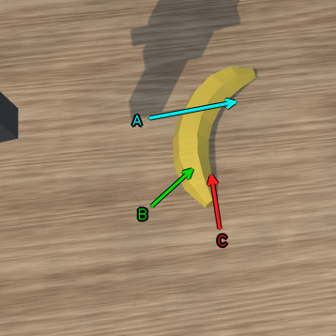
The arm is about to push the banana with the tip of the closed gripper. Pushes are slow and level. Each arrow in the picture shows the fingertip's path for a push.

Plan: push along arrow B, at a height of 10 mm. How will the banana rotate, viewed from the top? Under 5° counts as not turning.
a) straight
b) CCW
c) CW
b
